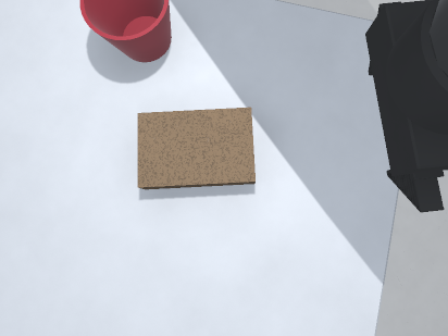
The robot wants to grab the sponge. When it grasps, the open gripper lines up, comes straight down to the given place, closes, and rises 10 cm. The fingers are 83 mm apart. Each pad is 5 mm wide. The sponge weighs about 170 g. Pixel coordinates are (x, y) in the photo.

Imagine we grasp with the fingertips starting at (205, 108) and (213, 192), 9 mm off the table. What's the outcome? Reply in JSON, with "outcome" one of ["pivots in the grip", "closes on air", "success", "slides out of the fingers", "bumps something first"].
{"outcome": "success"}
